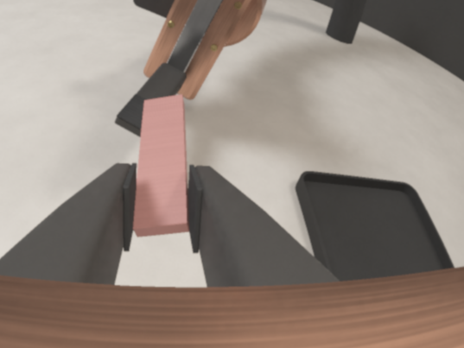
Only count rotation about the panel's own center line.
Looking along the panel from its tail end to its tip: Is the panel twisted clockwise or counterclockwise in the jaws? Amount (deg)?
counterclockwise, 13 degrees
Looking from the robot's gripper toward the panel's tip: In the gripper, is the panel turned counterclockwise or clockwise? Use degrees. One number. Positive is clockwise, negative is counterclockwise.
-13
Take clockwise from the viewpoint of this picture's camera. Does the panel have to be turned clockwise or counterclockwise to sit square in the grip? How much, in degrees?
clockwise, 13 degrees
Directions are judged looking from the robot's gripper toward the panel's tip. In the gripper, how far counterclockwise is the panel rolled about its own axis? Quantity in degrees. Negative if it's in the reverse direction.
13
